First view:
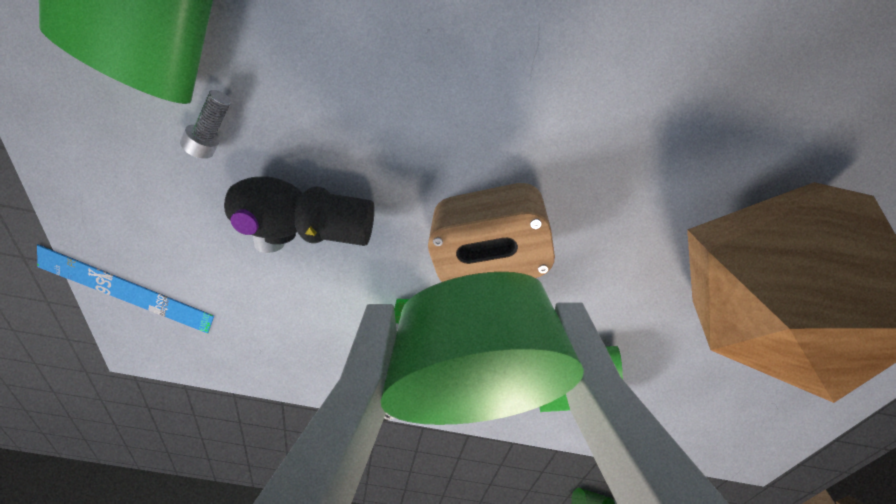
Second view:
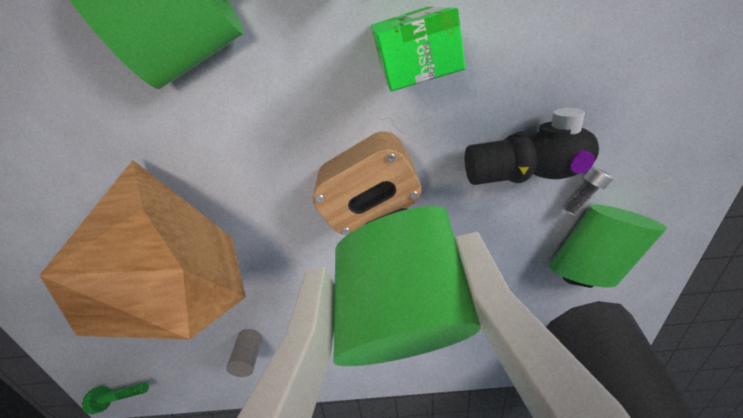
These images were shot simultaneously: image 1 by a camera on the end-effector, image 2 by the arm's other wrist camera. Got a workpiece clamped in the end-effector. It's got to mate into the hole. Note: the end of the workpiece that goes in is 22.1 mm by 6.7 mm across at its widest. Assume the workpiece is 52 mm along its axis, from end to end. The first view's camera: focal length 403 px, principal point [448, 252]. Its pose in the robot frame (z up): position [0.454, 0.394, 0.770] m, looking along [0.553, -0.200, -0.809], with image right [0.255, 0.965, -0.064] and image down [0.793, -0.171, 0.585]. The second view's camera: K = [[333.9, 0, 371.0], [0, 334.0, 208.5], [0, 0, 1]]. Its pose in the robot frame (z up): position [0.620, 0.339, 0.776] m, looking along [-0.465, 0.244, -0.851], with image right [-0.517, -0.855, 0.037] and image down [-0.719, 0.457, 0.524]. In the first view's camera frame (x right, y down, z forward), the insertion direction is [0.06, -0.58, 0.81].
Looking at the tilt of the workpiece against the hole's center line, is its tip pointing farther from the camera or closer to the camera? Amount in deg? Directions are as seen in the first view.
farther, 15°
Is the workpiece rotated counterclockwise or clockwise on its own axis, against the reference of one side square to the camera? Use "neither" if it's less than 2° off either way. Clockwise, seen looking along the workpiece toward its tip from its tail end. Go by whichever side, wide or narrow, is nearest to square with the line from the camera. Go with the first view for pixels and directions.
counterclockwise
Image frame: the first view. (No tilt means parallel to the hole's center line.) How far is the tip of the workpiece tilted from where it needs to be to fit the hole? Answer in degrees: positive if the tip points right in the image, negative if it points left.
-4°
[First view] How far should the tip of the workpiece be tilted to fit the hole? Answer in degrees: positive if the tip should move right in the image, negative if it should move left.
+4°
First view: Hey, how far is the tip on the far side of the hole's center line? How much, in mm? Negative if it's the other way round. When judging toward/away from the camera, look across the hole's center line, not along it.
1.2
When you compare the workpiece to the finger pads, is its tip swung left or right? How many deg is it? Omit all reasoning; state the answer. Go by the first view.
0°
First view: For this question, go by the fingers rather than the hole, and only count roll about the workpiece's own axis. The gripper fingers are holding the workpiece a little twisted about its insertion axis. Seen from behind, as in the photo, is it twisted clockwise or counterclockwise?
Counterclockwise
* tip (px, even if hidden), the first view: [470, 292]
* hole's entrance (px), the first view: [486, 250]
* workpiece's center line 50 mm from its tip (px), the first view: [479, 382]
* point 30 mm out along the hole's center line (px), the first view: [487, 301]
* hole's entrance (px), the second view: [371, 197]
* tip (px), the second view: [386, 219]
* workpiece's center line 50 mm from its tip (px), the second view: [401, 339]
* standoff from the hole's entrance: 23.9 mm
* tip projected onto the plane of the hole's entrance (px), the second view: [383, 192]
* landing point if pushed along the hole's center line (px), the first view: [471, 253]
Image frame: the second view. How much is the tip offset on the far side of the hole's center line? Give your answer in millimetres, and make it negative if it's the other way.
-2.5
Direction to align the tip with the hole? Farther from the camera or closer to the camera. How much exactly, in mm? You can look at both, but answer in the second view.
farther, 2.5 mm
